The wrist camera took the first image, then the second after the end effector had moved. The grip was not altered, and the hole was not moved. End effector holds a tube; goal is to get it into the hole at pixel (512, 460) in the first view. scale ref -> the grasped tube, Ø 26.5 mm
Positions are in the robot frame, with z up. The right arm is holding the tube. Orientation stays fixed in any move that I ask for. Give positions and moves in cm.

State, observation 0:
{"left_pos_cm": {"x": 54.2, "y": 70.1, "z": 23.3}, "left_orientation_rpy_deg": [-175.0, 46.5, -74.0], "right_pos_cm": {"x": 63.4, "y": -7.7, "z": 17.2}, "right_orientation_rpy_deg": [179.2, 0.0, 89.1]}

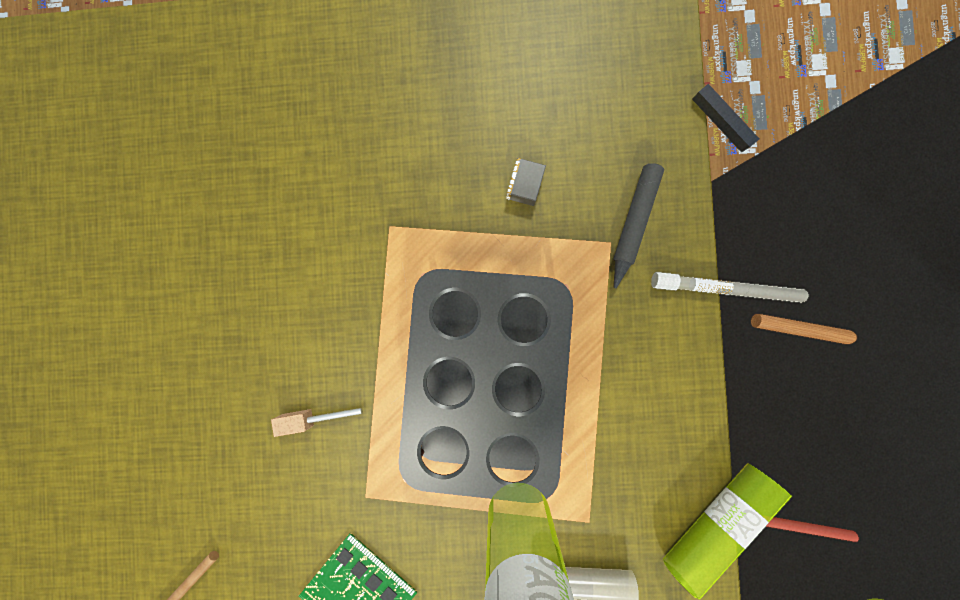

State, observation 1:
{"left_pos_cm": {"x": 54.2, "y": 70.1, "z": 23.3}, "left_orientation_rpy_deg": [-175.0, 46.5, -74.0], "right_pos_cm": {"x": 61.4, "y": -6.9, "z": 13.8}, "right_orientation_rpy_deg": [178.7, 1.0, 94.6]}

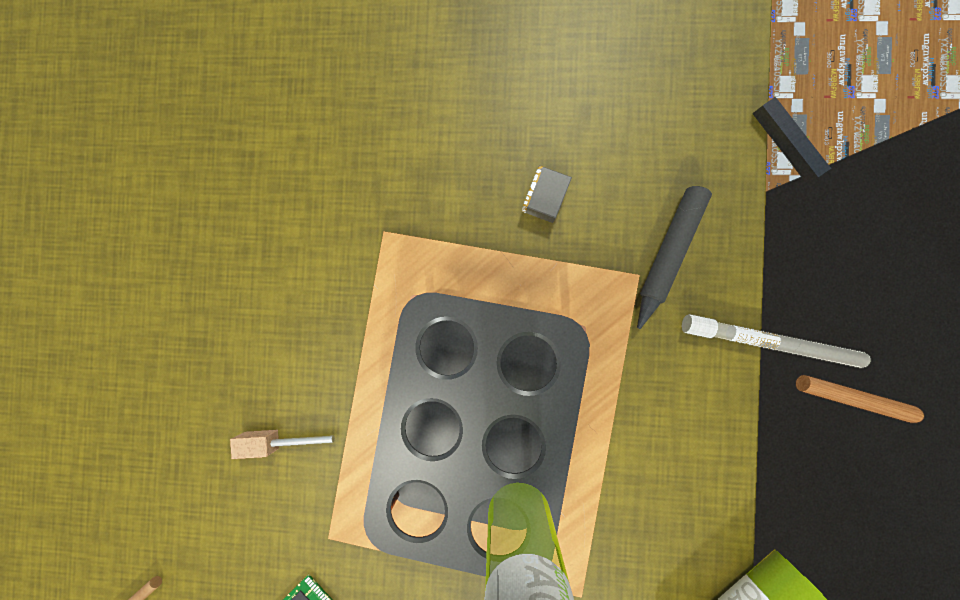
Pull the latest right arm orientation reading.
[178.7, 1.0, 94.6]
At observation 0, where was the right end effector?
{"x": 63.4, "y": -7.7, "z": 17.2}
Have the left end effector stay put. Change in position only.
{"x": 0.0, "y": 0.0, "z": 0.0}
